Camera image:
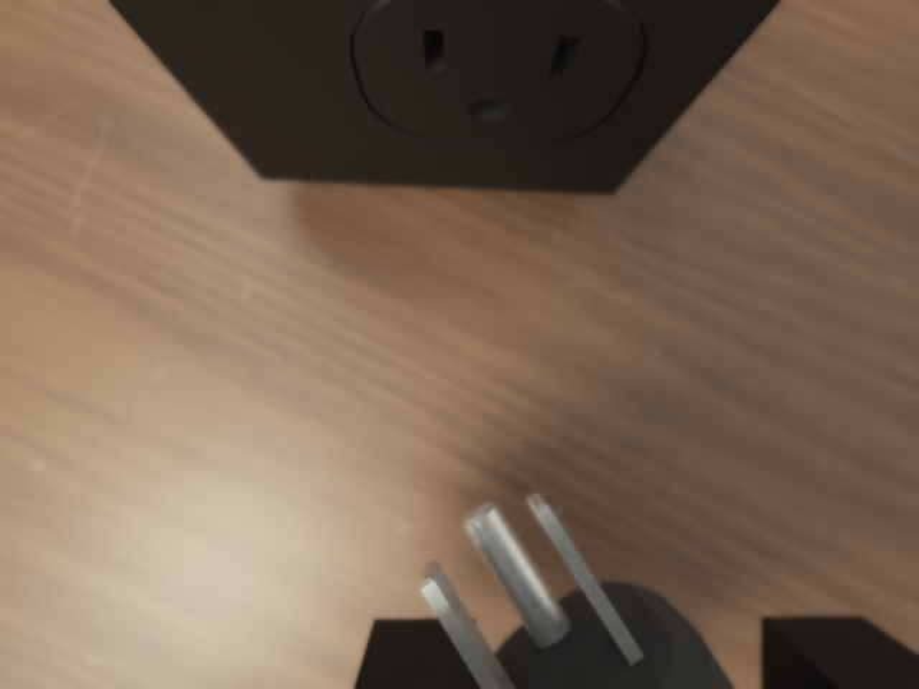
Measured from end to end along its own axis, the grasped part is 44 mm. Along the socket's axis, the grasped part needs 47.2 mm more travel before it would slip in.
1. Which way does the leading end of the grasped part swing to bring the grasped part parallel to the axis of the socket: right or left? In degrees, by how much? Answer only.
Right, 34°

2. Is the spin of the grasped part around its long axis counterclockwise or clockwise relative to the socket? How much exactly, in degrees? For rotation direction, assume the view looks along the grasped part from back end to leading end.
Counterclockwise, 1°

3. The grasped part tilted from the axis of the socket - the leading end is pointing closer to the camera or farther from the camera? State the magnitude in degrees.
Closer, 2°

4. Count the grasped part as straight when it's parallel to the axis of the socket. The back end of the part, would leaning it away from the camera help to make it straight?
No

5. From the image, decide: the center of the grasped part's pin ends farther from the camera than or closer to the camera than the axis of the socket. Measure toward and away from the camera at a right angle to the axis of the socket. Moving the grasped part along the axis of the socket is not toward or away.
Farther
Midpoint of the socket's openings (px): [494, 83]
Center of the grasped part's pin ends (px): [479, 523]
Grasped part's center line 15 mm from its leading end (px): [555, 644]
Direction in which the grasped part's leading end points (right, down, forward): [-0.54, -0.84, 0.07]
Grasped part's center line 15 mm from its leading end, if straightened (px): [474, 667]
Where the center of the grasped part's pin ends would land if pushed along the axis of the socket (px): [491, 104]
